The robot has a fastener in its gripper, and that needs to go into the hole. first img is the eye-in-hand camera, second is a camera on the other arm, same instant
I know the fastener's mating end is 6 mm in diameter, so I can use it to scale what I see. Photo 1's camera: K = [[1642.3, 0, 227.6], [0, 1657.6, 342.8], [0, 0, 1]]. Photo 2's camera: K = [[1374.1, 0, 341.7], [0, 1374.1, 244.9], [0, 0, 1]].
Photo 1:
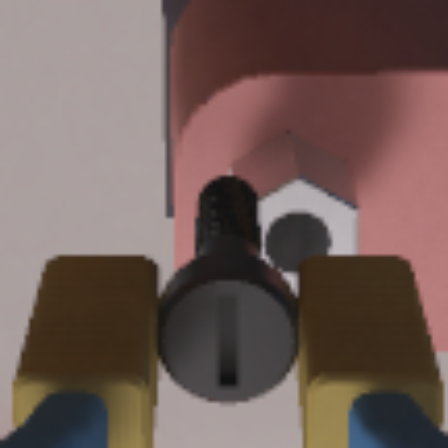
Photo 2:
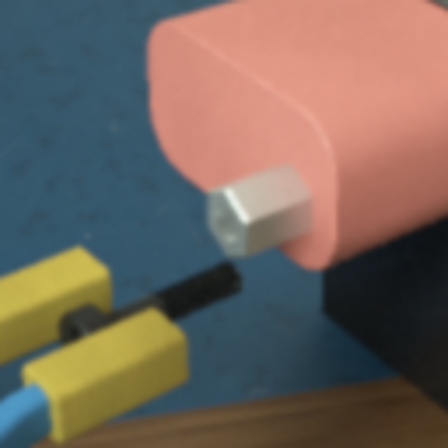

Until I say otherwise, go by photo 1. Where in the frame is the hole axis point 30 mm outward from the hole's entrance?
(326, 379)
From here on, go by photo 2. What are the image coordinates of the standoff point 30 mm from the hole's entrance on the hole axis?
(70, 284)
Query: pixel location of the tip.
(233, 276)
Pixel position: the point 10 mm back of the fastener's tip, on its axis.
(184, 298)
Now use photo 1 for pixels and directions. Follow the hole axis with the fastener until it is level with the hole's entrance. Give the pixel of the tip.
(226, 191)
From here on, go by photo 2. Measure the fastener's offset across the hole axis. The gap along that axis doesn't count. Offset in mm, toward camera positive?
1.9 mm
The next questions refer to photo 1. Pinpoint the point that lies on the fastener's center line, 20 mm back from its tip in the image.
(228, 287)
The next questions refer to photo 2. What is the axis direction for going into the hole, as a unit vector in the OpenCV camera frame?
[0.78, -0.33, 0.53]
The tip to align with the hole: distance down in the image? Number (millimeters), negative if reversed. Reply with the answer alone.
-8.6
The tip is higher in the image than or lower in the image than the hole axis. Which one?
lower
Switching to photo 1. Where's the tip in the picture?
(228, 203)
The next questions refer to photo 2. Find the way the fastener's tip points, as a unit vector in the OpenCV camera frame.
[0.76, -0.35, 0.55]
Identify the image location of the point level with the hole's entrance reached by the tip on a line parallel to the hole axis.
(250, 269)
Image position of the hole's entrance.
(226, 223)
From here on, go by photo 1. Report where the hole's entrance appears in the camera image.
(297, 242)
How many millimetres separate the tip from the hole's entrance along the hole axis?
3.4 mm
